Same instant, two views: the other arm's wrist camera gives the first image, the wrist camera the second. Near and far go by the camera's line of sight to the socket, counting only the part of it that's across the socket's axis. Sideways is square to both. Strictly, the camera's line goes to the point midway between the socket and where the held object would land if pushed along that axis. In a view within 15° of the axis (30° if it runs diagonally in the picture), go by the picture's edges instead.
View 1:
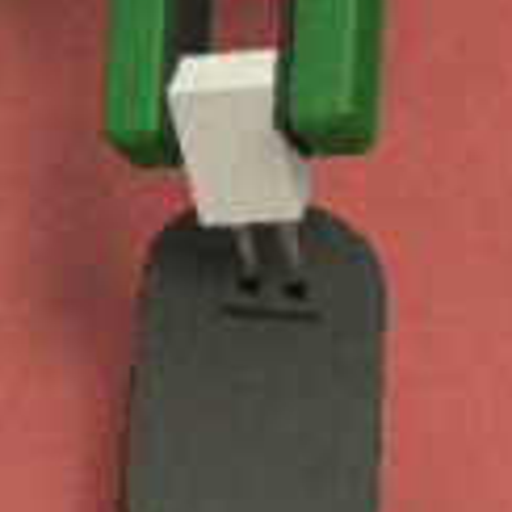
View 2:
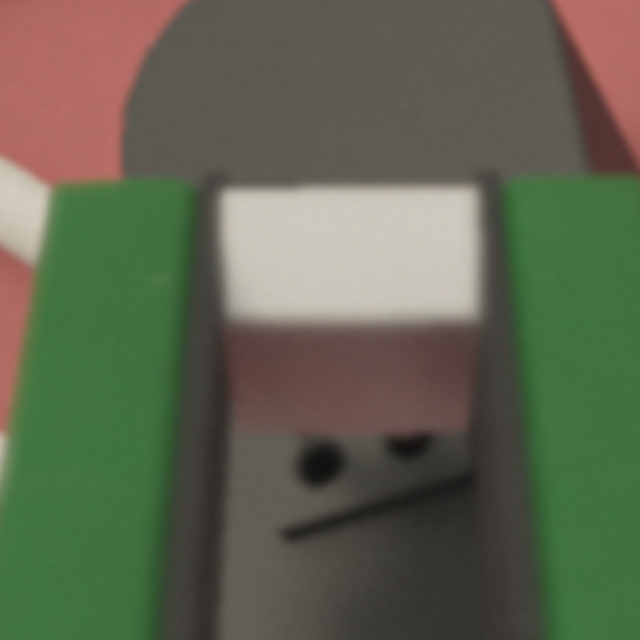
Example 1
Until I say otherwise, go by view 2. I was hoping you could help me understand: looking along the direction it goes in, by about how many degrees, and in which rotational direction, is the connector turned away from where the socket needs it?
10° clockwise
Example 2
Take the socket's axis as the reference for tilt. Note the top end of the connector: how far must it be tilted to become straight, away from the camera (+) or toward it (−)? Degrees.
21°
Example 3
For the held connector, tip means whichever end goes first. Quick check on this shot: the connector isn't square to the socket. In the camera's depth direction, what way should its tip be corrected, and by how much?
Toward the camera, 21°
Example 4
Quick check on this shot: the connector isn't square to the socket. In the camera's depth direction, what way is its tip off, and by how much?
Away from the camera, 21°
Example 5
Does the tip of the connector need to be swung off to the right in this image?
Yes.
